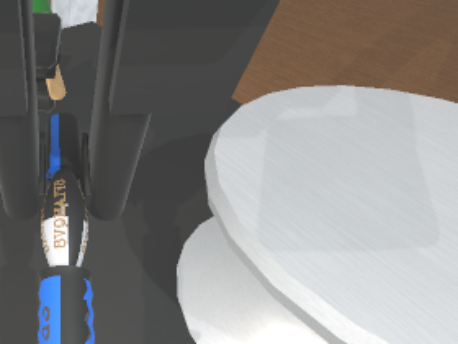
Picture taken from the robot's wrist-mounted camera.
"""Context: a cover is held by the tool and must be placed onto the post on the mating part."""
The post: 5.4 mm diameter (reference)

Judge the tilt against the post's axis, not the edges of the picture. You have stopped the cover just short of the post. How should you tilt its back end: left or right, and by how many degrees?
Right, 11°
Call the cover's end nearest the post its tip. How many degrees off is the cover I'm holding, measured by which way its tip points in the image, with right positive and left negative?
11°
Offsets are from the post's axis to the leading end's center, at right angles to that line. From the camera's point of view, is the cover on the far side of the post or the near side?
The far side
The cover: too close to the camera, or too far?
Too far
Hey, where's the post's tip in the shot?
(57, 93)
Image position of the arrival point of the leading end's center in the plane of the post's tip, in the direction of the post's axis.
(55, 98)
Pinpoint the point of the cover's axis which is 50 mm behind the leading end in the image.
(65, 273)
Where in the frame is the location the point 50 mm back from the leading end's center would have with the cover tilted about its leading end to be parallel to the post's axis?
(102, 269)
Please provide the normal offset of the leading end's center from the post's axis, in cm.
0.2 cm
